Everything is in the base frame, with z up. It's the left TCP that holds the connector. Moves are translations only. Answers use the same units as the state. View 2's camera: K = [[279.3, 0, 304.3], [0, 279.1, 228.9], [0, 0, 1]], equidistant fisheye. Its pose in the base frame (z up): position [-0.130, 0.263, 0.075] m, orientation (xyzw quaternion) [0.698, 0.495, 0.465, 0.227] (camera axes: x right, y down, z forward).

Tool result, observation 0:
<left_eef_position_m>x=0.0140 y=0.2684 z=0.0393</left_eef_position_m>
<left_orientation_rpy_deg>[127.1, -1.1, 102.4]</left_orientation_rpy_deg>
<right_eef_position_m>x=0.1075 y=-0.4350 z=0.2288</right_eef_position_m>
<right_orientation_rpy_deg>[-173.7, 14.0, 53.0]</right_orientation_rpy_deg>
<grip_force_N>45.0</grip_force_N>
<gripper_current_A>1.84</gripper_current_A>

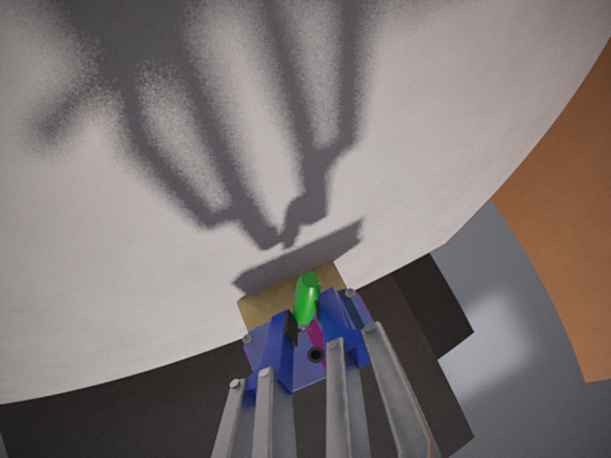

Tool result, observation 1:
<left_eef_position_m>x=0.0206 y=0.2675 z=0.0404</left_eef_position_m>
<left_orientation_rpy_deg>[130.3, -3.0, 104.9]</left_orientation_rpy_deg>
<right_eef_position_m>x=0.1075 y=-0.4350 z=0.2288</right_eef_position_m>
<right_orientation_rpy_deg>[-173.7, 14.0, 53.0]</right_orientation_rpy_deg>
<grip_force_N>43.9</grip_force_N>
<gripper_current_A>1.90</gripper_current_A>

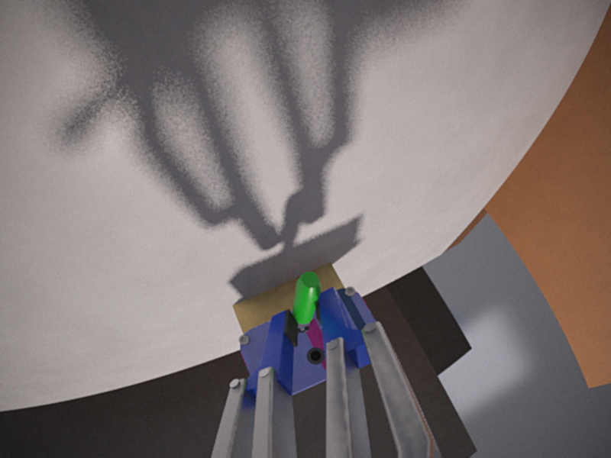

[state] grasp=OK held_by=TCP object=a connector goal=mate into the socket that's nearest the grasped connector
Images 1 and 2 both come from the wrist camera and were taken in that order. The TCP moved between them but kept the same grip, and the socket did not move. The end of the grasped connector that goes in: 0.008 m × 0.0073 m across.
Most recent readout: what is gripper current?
1.90 A
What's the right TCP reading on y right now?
-0.4350 m
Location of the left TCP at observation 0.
x=0.0140 y=0.2684 z=0.0393
